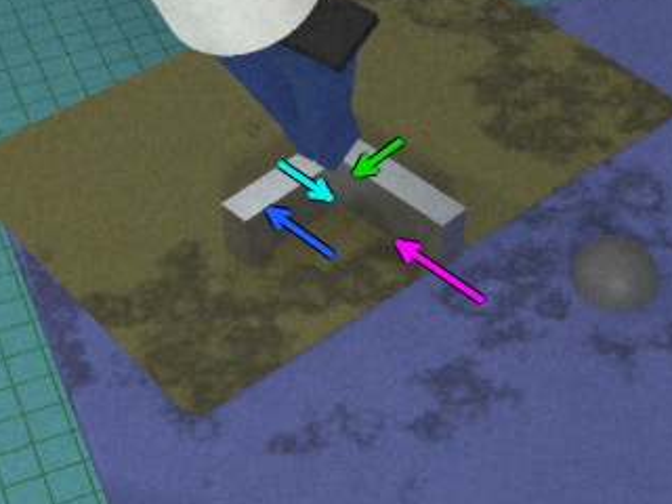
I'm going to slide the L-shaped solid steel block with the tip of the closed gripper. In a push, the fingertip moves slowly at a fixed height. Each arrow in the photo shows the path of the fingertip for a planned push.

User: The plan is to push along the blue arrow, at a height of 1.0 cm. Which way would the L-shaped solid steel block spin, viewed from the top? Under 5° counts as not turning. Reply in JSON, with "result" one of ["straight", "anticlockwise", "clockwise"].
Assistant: {"result": "clockwise"}
